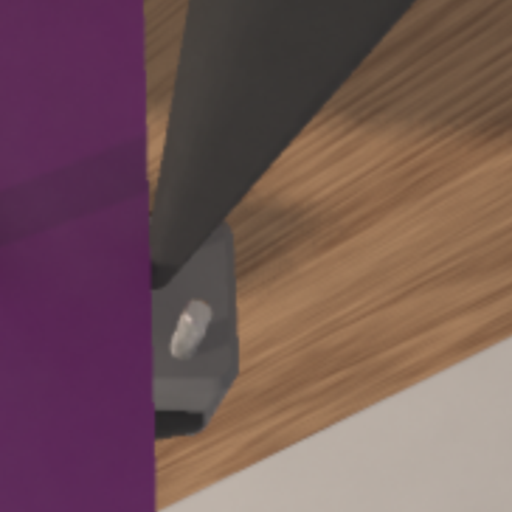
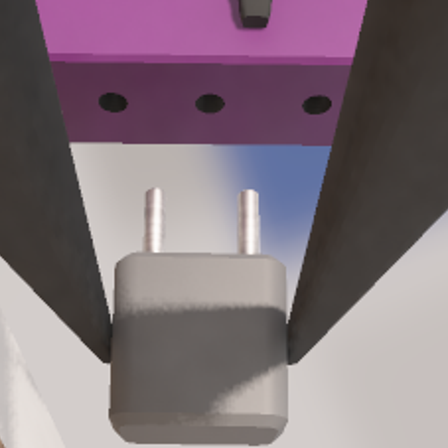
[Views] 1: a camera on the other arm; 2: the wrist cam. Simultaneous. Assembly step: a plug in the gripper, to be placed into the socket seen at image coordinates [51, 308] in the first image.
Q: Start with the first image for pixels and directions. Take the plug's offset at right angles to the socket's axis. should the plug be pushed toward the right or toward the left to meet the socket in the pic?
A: toward the left

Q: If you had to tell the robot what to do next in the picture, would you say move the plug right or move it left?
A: I'd say move it left.

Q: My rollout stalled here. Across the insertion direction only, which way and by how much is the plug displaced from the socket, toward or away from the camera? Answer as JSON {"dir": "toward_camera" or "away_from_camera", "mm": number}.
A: {"dir": "away_from_camera", "mm": 15}

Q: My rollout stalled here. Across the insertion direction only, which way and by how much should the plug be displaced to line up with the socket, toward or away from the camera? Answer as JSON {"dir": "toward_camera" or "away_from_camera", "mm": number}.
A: {"dir": "toward_camera", "mm": 15}
